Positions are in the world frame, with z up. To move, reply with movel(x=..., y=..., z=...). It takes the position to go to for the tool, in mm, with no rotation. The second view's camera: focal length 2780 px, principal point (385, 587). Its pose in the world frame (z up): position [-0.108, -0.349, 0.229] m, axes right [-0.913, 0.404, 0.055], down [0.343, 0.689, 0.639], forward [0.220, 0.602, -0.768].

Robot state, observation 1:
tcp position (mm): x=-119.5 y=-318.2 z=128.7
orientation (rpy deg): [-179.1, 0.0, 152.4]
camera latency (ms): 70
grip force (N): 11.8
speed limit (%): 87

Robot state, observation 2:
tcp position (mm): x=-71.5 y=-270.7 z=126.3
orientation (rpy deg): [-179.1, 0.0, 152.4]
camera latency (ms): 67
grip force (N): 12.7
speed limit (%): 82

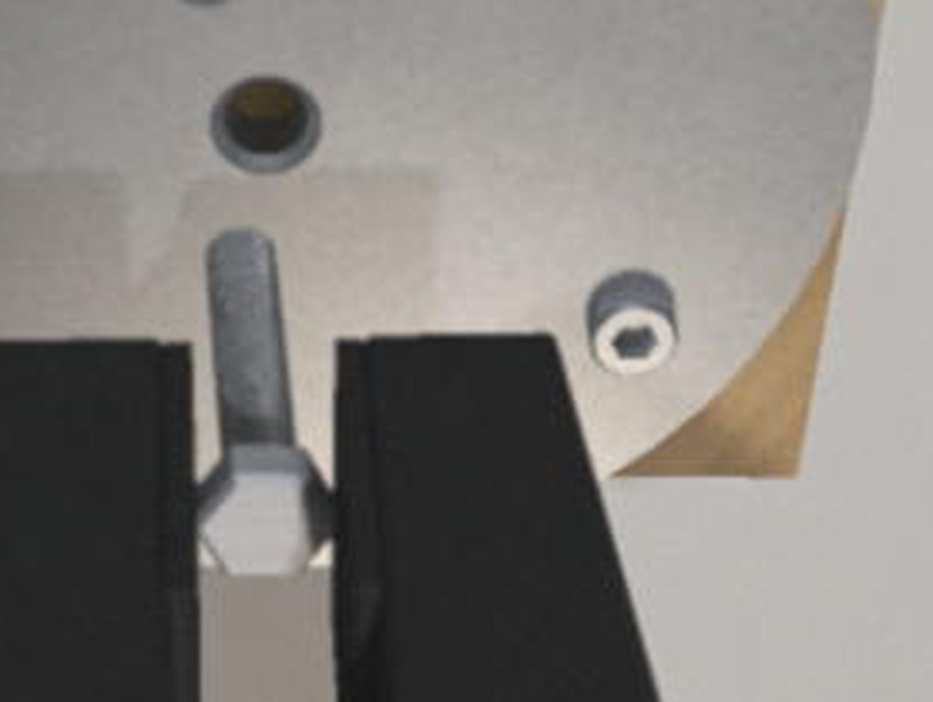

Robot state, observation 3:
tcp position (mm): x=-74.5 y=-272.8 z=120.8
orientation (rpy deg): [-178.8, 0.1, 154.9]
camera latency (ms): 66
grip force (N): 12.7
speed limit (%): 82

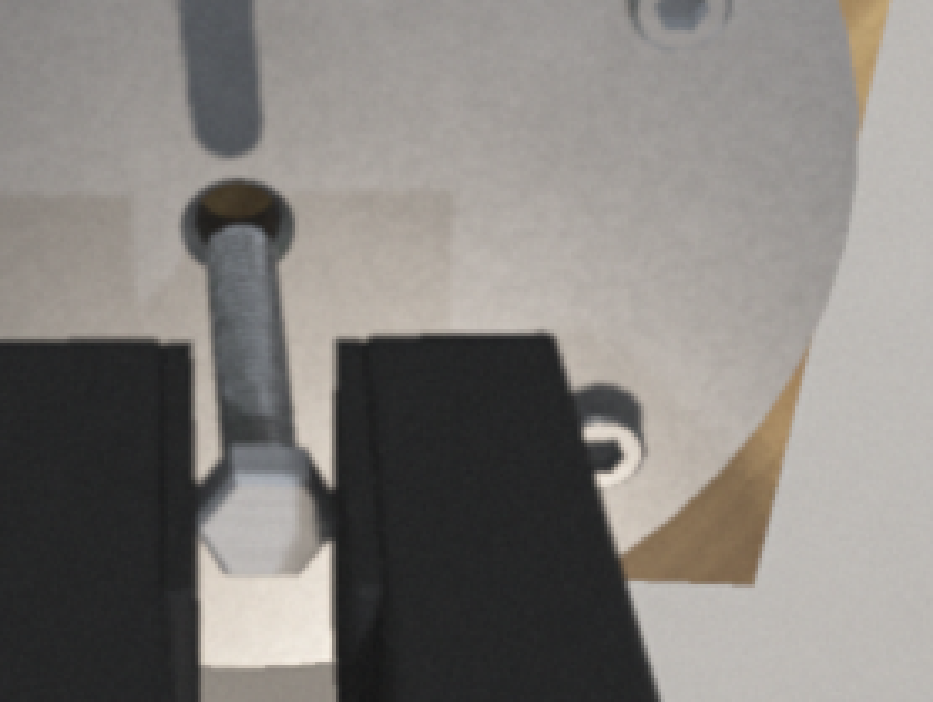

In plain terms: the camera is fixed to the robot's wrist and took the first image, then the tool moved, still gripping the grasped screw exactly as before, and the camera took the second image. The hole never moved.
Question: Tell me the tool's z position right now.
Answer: 120.8 mm
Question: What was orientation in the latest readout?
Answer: [-178.8, 0.1, 154.9]
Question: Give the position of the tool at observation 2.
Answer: x=-71.5 y=-270.7 z=126.3
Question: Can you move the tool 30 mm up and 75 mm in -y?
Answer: movel(x=-74.5, y=-347.8, z=150.8)
